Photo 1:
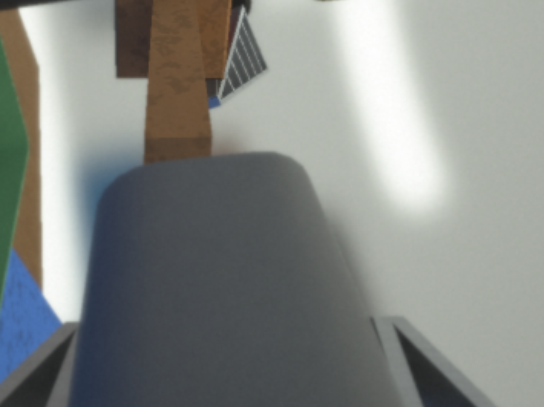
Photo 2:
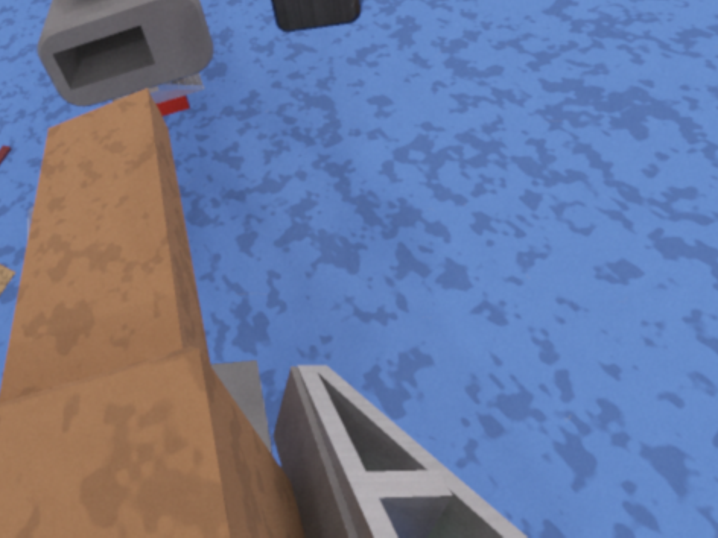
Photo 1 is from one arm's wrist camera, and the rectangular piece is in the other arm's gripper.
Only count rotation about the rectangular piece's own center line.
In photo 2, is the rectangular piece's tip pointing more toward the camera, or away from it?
Away
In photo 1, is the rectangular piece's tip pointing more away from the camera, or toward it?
Toward
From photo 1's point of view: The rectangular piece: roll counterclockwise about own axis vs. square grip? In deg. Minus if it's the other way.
-26
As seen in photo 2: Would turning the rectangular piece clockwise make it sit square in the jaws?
Yes
